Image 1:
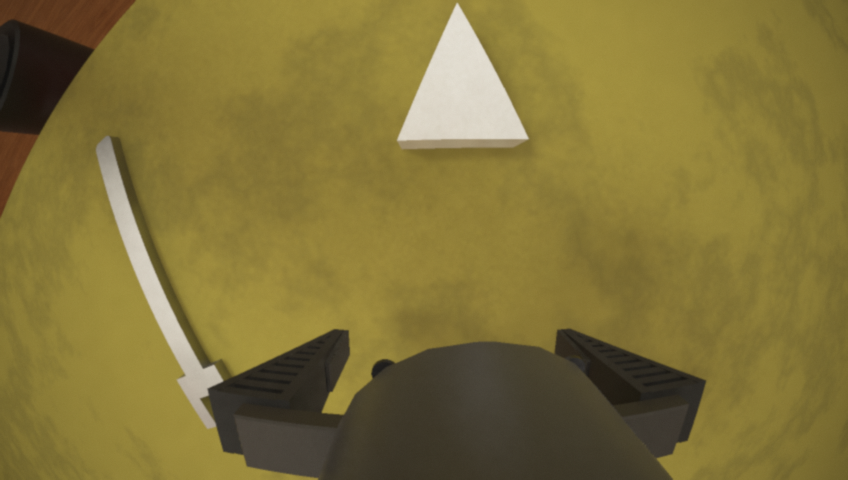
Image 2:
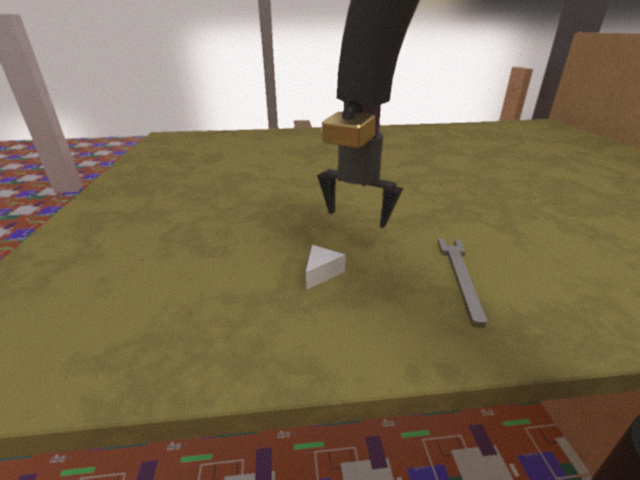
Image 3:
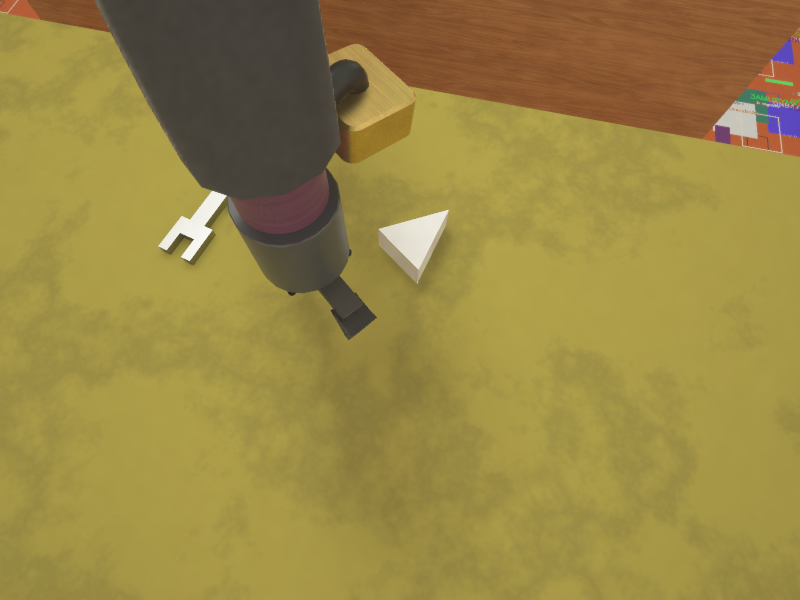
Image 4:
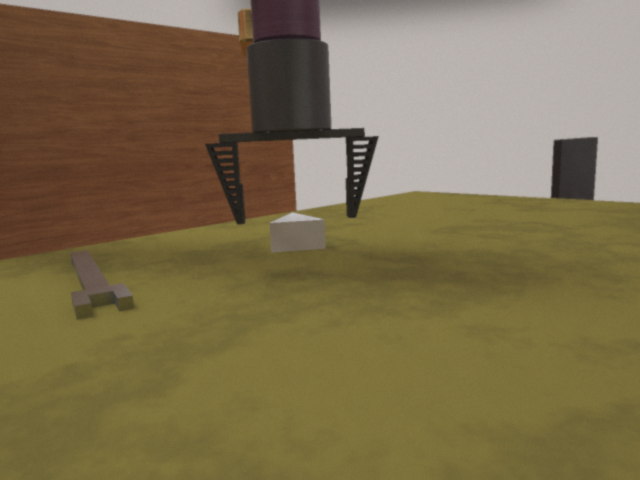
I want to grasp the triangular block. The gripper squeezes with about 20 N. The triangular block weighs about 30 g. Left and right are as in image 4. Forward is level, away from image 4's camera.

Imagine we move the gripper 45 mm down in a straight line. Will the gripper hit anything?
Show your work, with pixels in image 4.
Path of the gripper's tip: (296, 220) to (300, 280)
Height above the table: 38 mm to -7 mm
After 39 mm, a finger hits the table at (351, 270).
Answer: Yes
